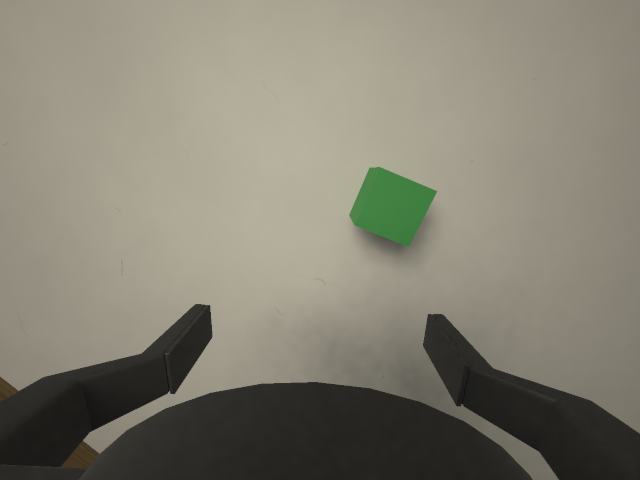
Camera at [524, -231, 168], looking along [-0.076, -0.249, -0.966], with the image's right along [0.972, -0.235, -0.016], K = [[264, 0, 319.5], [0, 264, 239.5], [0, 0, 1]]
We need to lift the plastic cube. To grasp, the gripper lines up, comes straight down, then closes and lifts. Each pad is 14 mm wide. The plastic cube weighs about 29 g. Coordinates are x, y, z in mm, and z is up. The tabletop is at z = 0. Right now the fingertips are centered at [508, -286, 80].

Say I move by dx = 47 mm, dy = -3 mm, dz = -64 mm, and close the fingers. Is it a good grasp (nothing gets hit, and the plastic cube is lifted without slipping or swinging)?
No
